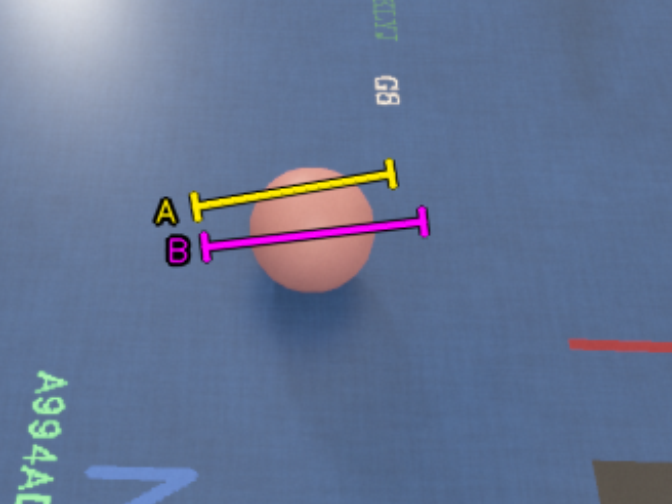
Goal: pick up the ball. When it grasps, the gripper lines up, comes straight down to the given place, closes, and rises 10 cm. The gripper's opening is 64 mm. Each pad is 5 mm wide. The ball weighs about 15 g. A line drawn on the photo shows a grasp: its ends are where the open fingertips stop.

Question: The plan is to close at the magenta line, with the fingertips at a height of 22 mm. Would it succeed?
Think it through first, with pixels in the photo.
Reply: Open fingertips: [205, 247] and [423, 221]
Way in: clear.
The fingers overlap it by 15 mm from their tips.
Width at the pads: 34 mm
Once gripped, the pads press on it about 15° from head-on.
Weight: about 15 g
Center of mass: [311, 230], 4 mm horizontally from the middle of where it's gripped
The pads can hold that.
Answer: Yes.
